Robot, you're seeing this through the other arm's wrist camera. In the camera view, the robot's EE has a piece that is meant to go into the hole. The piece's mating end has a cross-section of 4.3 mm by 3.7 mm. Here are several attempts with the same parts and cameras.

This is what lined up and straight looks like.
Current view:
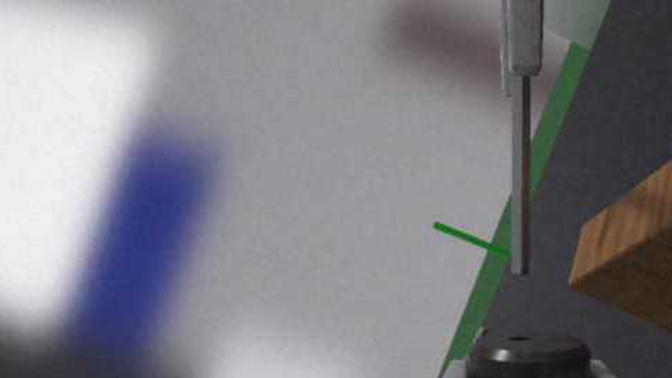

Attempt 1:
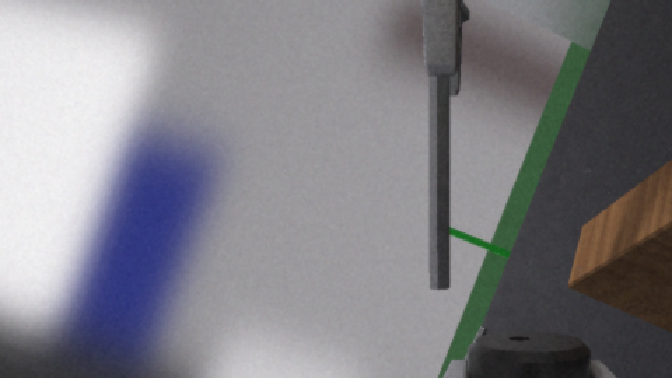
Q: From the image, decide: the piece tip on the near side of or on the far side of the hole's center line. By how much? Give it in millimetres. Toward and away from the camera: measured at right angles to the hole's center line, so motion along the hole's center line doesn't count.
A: near side, 10.2 mm

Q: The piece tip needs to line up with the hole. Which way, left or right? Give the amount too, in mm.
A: right, 16.7 mm

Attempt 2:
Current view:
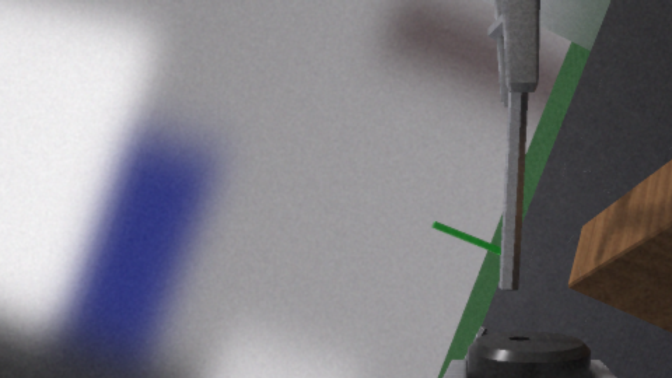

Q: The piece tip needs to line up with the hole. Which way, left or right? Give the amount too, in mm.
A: right, 2.5 mm

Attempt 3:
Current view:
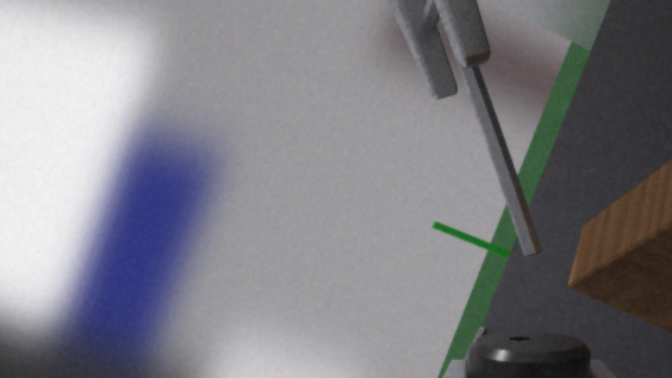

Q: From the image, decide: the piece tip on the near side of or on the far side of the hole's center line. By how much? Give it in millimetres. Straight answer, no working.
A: far side, 1.2 mm

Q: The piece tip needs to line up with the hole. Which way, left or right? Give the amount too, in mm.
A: left, 2.8 mm

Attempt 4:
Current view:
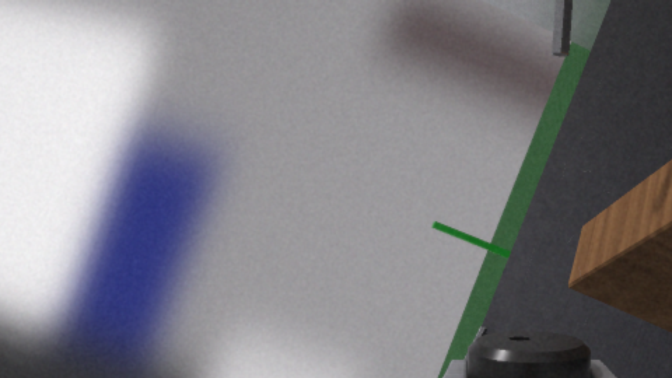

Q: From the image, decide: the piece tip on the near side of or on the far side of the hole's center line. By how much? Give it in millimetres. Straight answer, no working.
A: far side, 1.7 mm

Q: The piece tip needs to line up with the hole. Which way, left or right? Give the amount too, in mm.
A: left, 8.4 mm

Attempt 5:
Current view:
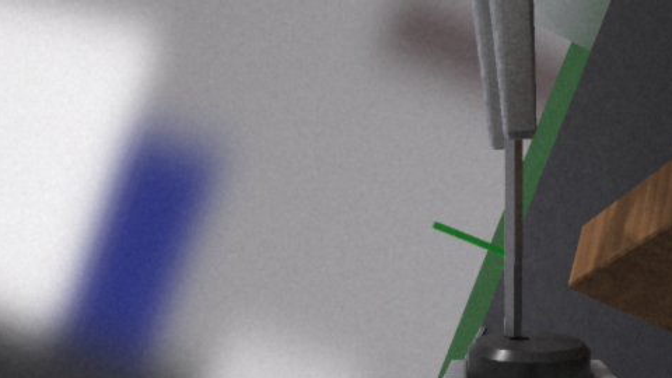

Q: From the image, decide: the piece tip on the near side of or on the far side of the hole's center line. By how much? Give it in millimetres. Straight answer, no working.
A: far side, 1.7 mm

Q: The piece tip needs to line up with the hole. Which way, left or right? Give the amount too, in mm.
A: right, 1.4 mm
